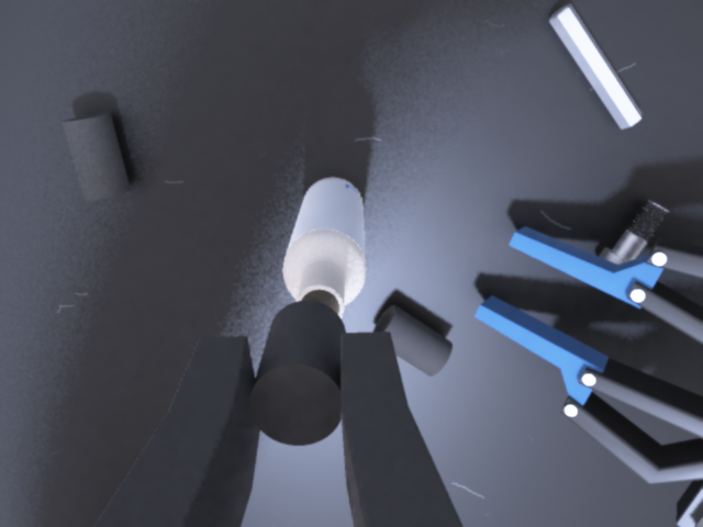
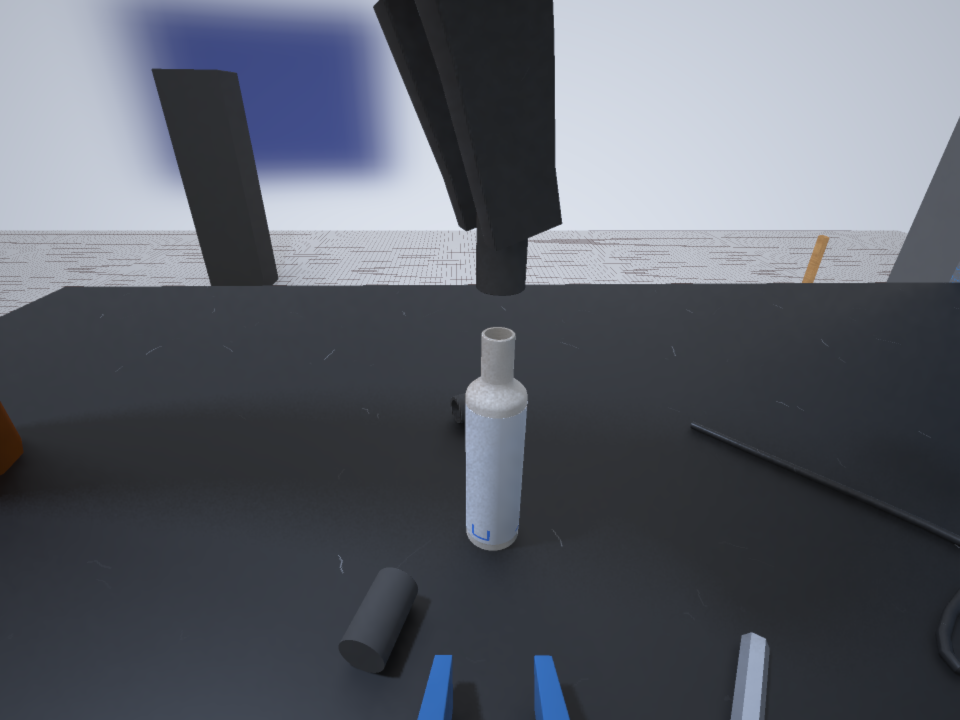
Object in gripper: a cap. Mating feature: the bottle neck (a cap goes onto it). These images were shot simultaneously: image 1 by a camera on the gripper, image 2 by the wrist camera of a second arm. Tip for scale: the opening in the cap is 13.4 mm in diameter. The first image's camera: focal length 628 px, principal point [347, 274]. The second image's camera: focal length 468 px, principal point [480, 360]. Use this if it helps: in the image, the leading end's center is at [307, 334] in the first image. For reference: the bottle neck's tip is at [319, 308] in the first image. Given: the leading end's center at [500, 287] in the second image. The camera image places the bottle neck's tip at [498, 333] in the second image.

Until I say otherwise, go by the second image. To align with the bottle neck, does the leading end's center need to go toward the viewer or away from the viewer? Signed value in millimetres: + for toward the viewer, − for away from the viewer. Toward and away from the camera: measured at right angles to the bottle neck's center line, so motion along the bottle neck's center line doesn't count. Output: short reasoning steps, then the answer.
The second image: leading end at [500, 287], bottle neck at [498, 333]
The first image: leading end at [307, 334], bottle neck at [319, 308]
Let g be the gap along the axis, d the offset away from the second image's camera, and s the offset to the right in the second image
s ≈ 0.2 mm
In the second image it looks 16.9 mm out along the axis: 0.91 g + 0.43 d = 16.9
In the first image it looks -1.9 mm across the axis (right is positive): -0.97 d + 0.23 s = -1.9
Solving: g = 17.6 mm, d = 2.0 mm
So: 2.0

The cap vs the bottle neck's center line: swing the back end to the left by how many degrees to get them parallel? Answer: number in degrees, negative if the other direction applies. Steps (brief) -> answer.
Leading end at [500, 287]
10 mm back along its center line: [501, 260]
If it were straight, that would be at [501, 260]
The difference has a component of 0.0 px to the right
At about 2.81 px/mm, that's 0.0 / 2.81 = 0.0 mm
Its back end leans asin(0.0 / 10) = 0° that way
So: 0
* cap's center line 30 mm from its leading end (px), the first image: [296, 404]
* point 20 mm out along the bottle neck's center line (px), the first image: [315, 342]
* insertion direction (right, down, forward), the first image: [0.01, -0.35, 0.94]
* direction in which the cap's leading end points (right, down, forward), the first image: [0.01, -0.35, 0.94]
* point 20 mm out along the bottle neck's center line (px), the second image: [500, 283]
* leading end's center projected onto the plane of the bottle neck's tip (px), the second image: [499, 331]
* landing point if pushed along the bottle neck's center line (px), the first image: [312, 304]

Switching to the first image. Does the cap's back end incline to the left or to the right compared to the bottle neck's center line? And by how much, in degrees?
0°

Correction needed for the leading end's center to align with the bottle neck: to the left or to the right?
right

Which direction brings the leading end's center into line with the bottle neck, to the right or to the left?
right
